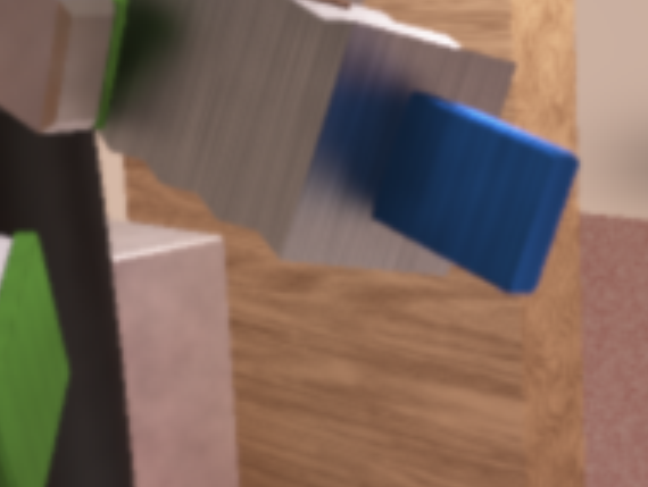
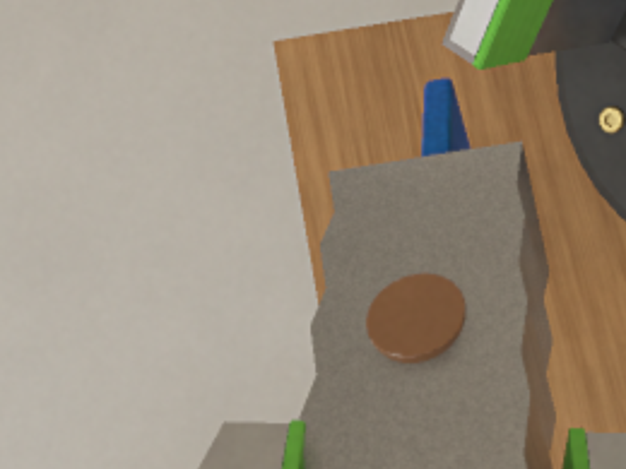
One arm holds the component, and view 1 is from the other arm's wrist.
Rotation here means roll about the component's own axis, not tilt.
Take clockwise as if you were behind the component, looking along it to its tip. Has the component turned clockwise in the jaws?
no

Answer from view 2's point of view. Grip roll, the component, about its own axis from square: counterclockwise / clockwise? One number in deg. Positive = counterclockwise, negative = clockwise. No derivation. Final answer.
14

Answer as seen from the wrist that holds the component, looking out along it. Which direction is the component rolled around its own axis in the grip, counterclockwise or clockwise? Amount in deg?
counterclockwise, 14°
